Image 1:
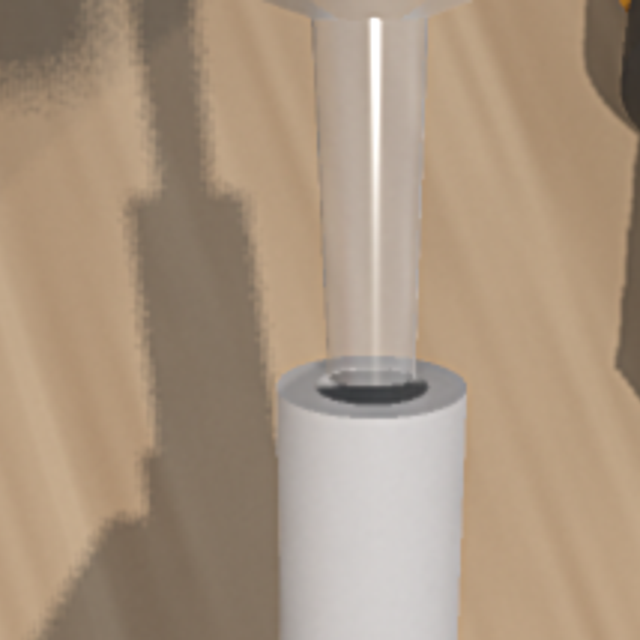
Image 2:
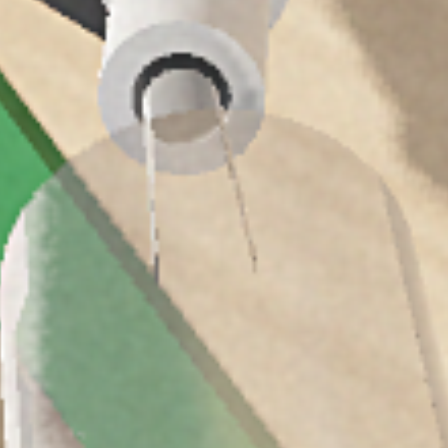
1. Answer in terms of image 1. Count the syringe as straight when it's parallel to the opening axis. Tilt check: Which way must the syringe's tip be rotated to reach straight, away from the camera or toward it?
The tip must be rotated 8° away from the camera.
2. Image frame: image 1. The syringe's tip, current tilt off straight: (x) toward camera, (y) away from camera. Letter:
x
